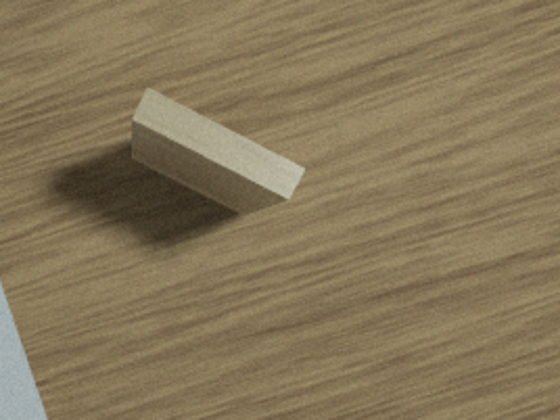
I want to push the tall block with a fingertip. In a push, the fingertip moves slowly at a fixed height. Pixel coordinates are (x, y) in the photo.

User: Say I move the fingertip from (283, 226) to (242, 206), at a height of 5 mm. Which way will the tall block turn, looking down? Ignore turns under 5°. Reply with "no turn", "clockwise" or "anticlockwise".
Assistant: no turn
